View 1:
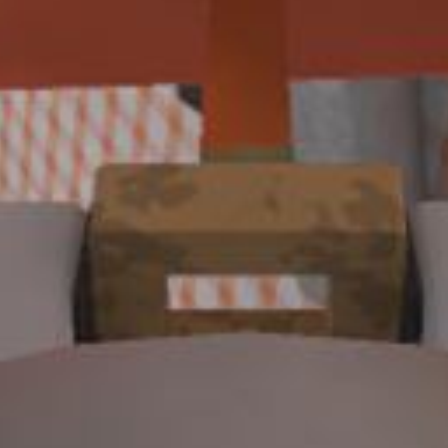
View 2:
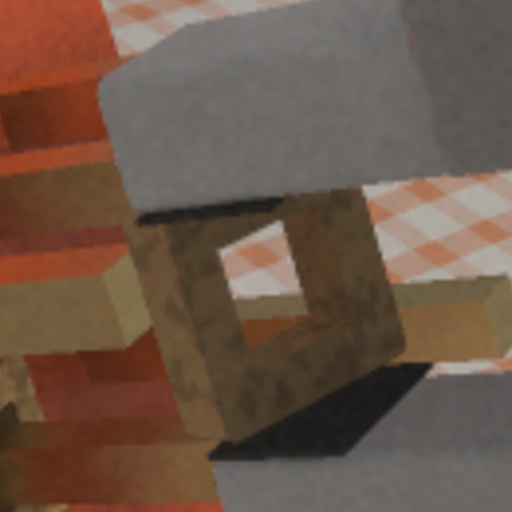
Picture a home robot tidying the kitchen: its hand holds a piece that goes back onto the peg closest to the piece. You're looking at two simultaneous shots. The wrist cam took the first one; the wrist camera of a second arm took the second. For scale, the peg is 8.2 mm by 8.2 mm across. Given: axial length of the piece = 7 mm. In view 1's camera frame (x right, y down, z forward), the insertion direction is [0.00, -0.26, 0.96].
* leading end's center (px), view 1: (247, 258)
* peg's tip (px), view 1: (248, 190)
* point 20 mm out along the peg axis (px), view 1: (247, 313)
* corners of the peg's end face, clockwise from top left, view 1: (199, 149), (293, 146), (295, 230), (203, 233)
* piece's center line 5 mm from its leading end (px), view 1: (247, 310)
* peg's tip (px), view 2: (134, 294)
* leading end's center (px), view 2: (242, 282)
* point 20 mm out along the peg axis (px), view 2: (313, 277)
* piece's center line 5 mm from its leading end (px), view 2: (276, 286)
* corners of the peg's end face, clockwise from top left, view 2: (102, 274), (141, 241), (165, 313), (127, 347)
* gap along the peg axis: 12.3 mm
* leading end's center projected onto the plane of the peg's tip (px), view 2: (135, 293)
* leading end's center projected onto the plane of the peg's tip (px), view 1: (247, 187)
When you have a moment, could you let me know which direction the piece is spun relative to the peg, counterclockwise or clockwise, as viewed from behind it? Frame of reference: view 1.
Clockwise
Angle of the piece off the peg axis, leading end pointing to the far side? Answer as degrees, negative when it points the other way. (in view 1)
-22
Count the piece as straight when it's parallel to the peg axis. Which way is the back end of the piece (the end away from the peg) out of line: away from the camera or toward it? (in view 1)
Away from the camera
